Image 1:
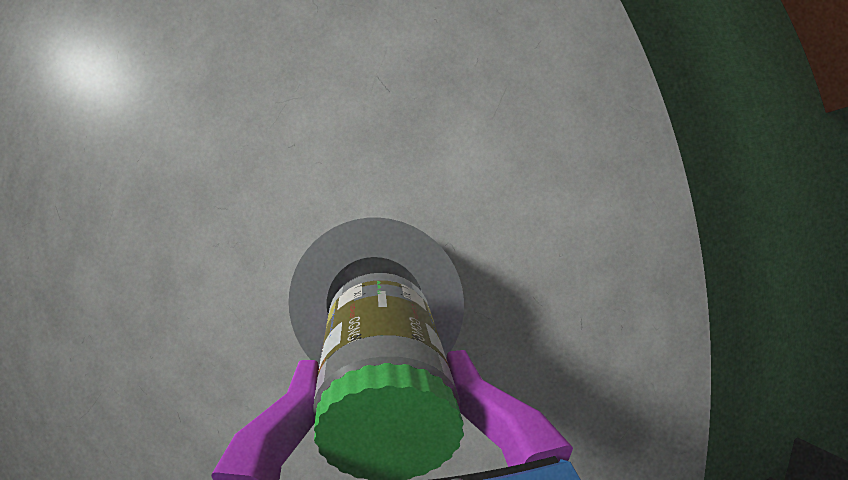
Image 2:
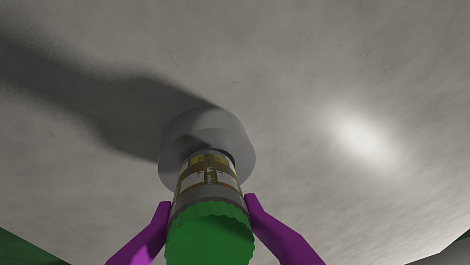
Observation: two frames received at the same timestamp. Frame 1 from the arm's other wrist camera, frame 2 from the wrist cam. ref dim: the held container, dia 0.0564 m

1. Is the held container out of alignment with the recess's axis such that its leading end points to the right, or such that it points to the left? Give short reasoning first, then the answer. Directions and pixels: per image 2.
Leading end at [207, 174]
50 mm back along its center line: [209, 207]
If it were straight, that would be at [214, 220]
The difference has a component of 3.0 px to the left
At about 1.26 px/mm, that's 3.0 / 1.26 = 2.4 mm
Its rear end leans asin(2.4 / 50) = 3° that way, so its leading end points to the right
Answer: Right
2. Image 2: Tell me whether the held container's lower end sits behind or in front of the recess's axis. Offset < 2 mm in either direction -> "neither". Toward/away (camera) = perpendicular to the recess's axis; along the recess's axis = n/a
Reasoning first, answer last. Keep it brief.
Leading end at [207, 174], recess at [209, 168]
Gap along the axis ≈ 12.2 mm
Pushed straight in, it lands at [206, 165]
Its miss has a component of 3.1 px toward the viewer
Scale that way ≈ 0.65 px/mm
Offset = 3.1 / 0.65 = 4.8 mm
Answer: In front
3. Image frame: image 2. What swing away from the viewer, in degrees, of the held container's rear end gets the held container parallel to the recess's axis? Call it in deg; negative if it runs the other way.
19
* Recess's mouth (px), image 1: [374, 306]
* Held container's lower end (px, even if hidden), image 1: [379, 317]
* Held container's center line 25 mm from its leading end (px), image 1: [381, 342]
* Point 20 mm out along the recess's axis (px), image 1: [372, 312]
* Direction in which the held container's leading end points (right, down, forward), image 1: [-0.14, -0.30, 0.94]
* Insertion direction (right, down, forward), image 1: [-0.06, 0.01, 1.00]
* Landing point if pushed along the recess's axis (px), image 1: [380, 313]
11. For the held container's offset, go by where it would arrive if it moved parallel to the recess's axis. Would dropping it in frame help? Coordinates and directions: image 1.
No
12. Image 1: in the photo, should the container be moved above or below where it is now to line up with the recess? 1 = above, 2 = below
1
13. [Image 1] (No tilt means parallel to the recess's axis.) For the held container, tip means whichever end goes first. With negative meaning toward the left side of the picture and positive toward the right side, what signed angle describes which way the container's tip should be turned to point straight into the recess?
+5°
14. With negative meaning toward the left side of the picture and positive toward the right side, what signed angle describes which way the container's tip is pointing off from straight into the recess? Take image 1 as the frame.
-5°
